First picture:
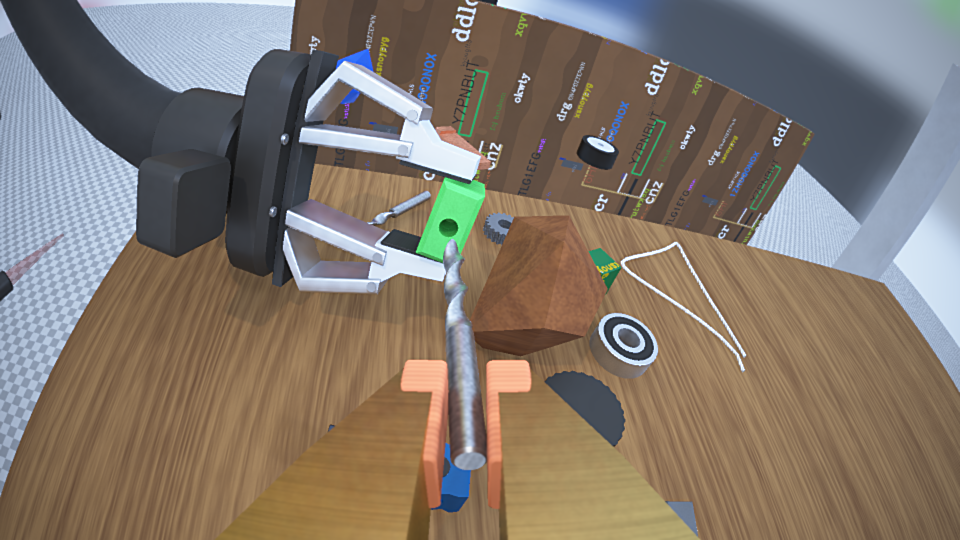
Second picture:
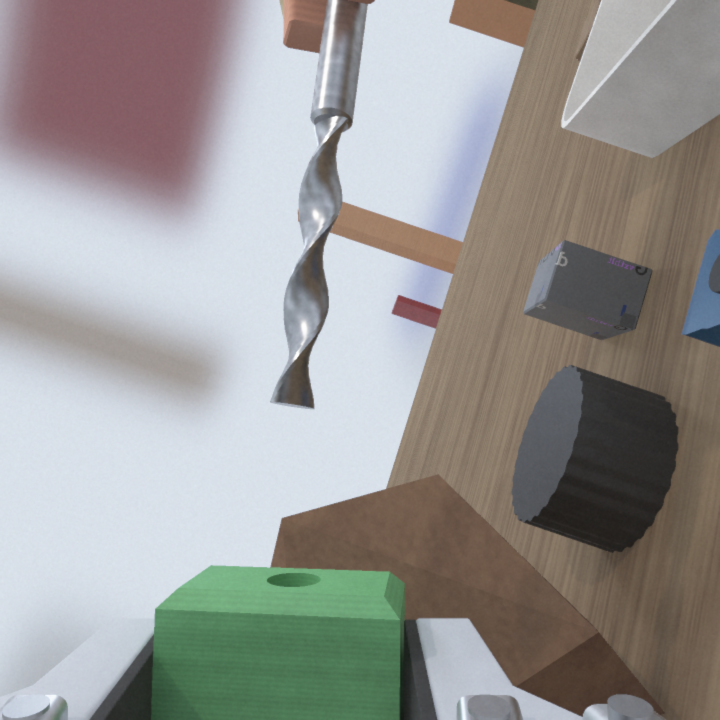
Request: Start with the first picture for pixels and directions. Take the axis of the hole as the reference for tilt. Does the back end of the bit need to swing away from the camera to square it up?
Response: No
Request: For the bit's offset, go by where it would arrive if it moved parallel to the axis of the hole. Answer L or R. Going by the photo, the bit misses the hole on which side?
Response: R
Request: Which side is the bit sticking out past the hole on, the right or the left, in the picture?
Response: right
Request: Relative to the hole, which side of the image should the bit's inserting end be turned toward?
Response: Right
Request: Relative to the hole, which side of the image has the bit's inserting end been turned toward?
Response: Left
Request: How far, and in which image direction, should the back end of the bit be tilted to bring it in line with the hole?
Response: 6° to the left
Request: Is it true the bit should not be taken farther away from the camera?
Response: No
